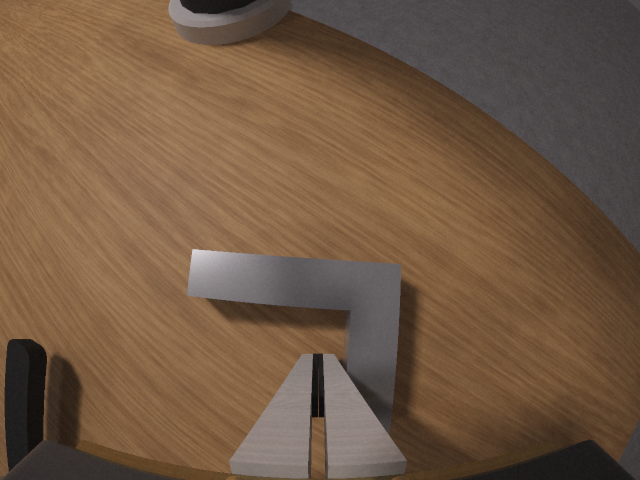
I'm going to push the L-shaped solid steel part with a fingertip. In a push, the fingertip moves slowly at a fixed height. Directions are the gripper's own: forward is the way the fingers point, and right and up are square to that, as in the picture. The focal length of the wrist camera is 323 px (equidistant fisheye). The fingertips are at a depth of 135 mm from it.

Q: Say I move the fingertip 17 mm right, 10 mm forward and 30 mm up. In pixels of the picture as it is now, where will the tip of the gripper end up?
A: [357, 292]

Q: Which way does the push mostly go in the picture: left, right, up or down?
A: up

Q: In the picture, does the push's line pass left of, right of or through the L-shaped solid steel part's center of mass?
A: Right of it

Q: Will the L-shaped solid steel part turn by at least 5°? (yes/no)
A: yes
